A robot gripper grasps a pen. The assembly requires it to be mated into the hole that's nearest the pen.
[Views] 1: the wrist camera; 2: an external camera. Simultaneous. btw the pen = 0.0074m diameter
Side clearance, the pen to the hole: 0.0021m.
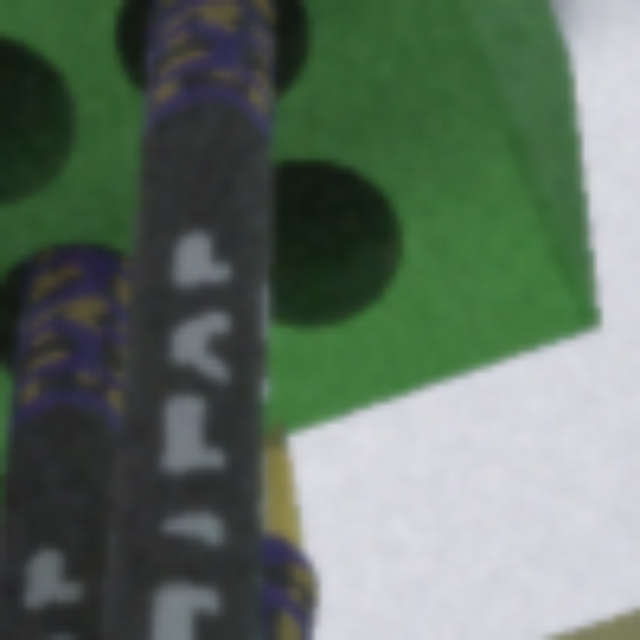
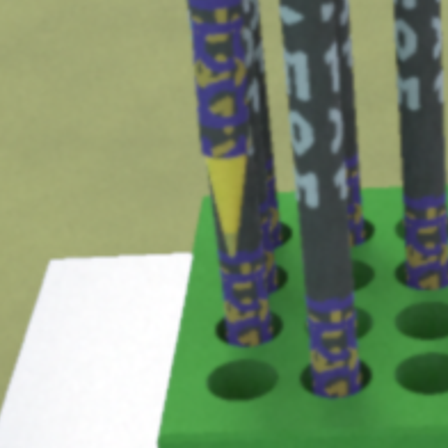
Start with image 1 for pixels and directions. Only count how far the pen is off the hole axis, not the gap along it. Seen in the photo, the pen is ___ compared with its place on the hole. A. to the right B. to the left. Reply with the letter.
B
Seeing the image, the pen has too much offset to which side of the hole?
The left
